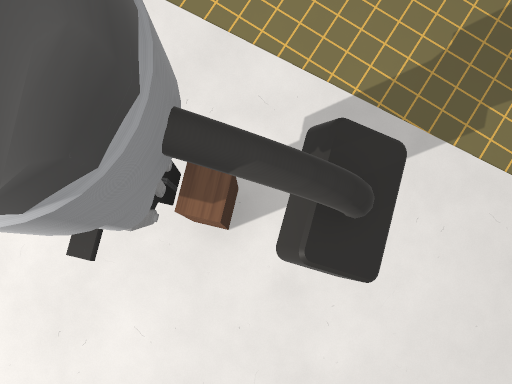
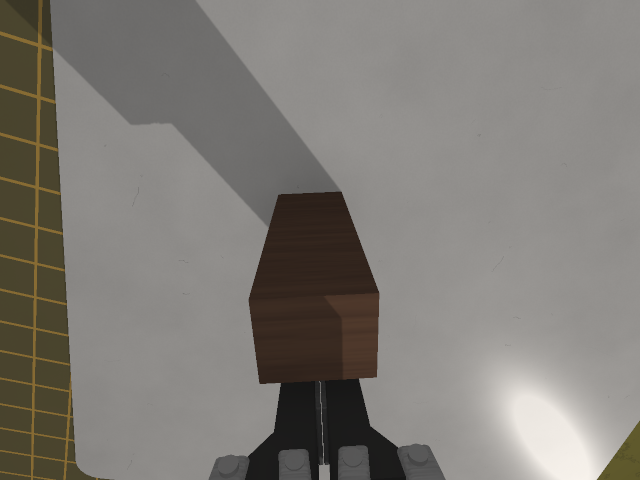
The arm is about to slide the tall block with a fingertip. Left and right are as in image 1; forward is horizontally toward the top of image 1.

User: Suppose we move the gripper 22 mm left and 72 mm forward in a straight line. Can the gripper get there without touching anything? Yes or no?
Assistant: Yes
